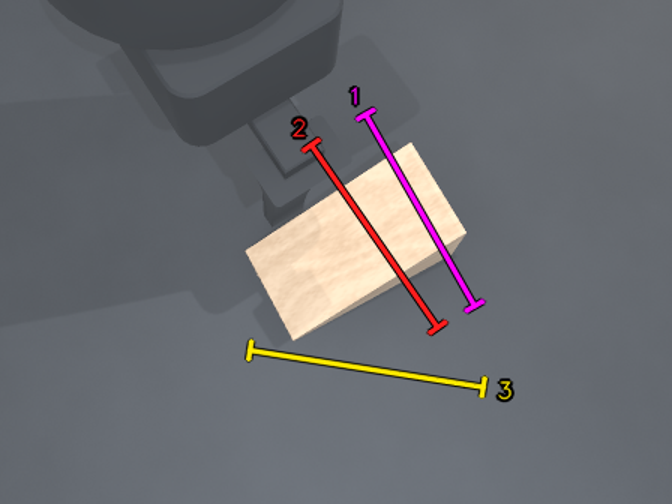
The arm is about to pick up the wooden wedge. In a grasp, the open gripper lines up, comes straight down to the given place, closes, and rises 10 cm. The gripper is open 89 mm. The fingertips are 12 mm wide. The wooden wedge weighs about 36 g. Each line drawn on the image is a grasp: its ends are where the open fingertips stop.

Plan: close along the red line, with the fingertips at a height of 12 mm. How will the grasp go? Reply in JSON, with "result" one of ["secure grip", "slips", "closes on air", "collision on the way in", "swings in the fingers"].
{"result": "secure grip"}
